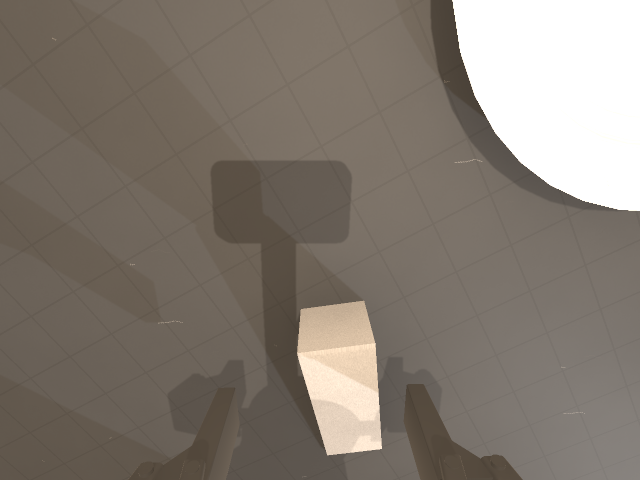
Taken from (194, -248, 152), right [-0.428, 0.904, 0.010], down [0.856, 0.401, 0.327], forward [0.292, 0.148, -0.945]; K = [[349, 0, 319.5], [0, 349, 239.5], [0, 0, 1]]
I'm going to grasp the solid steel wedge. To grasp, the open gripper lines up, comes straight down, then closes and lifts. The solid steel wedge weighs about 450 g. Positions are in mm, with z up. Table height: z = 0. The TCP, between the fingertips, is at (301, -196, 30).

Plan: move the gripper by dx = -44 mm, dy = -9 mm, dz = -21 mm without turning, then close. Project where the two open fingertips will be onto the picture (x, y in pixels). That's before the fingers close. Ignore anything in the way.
(262, 296) and (423, 293)

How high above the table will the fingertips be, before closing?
10 mm

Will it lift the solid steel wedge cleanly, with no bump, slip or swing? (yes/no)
no

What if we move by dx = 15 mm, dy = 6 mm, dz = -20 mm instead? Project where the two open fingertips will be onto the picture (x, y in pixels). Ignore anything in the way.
(246, 400) and (391, 398)

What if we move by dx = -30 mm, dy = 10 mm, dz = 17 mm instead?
(282, 394) and (480, 390)

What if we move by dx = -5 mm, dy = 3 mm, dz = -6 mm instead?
(250, 391) and (412, 388)
